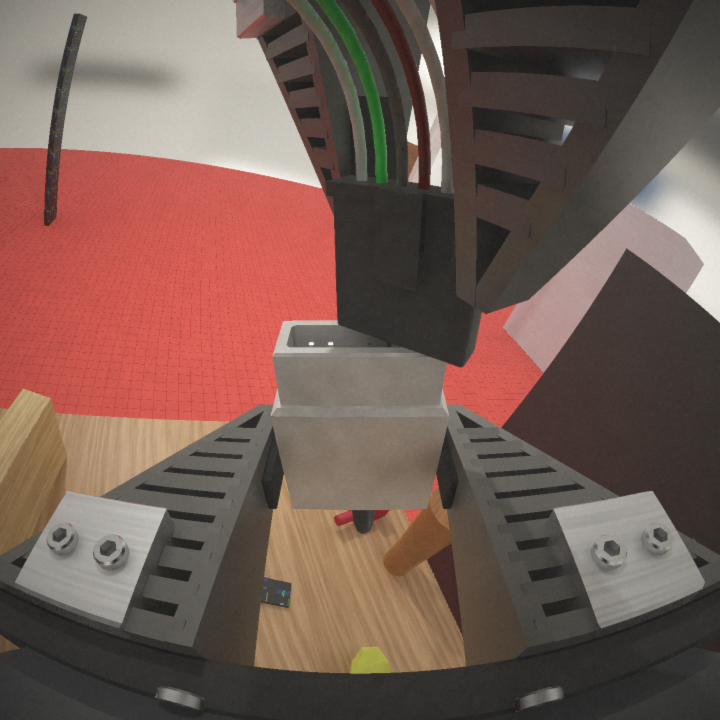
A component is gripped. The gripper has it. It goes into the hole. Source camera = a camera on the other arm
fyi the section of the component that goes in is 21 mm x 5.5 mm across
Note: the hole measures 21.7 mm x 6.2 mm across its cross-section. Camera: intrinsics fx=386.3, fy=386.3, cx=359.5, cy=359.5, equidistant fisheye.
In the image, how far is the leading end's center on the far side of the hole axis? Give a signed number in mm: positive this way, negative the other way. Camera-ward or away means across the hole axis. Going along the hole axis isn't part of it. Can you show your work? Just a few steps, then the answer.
Leading end at (403, 337), hole at (360, 335)
Gap along the axis ≈ 0.2 mm
Pushed straight in, it lands at (403, 338)
Its miss has a component of 0.7 px towards the camera
Scale that way ≈ 3.65 px/mm
Offset = 0.7 / 3.65 = 0.2 mm
Answer: -0.2

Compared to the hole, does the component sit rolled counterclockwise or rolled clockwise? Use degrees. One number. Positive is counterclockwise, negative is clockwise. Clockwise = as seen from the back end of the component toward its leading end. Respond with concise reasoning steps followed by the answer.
Across its leading end, its midline runs from (345, 317) to (469, 359)
Matched to the hole, that would run from (333, 337) to (471, 337)
So it's rolled about 33° clockwise
Answer: -33

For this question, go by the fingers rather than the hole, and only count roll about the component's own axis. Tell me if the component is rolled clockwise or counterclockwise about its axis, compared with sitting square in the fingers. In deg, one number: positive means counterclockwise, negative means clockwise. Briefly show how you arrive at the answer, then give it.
Across its leading end, its midline runs from (345, 317) to (469, 359)
Square in the fingers, that would run from (368, 307) to (448, 375)
So it's rolled about 28° counterclockwise
Answer: 28

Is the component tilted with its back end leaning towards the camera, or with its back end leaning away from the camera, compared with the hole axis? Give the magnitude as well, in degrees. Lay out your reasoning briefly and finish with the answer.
If it were straight, the component would be seen about 57° from end-on
It's seen about 57° from end-on
Its back end leans 57 - 57 = 0°
Answer: 0°

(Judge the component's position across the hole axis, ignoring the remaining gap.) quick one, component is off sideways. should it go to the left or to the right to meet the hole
to the left

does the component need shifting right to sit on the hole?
no
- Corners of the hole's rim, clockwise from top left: (291, 325), (428, 325), (434, 347), (285, 347)
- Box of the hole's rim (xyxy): [285, 325, 434, 347]
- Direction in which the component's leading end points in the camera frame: [0.00, 0.80, 0.60]
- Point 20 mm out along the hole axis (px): (360, 204)
